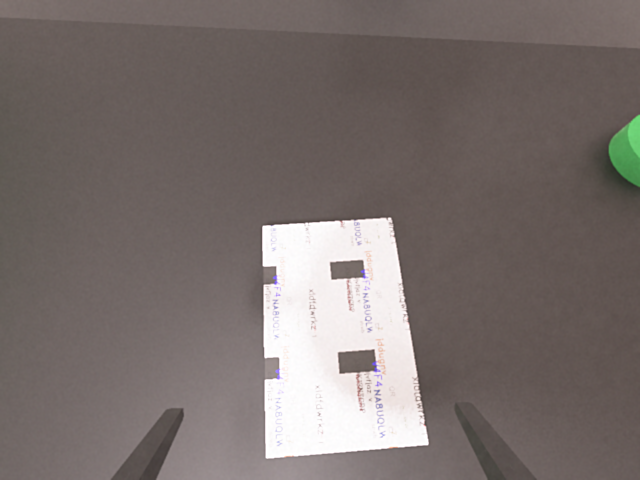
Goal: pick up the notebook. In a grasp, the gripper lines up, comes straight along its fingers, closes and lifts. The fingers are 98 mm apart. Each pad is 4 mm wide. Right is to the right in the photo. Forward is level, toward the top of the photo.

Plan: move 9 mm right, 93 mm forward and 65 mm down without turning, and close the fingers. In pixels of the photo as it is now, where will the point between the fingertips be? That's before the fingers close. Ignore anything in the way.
[334, 239]

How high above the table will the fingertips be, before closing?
26 mm

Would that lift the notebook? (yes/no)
no

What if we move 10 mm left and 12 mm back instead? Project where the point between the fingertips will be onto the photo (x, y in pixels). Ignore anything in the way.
[292, 445]

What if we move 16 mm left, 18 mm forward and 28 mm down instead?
[283, 362]

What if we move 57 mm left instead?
[161, 408]
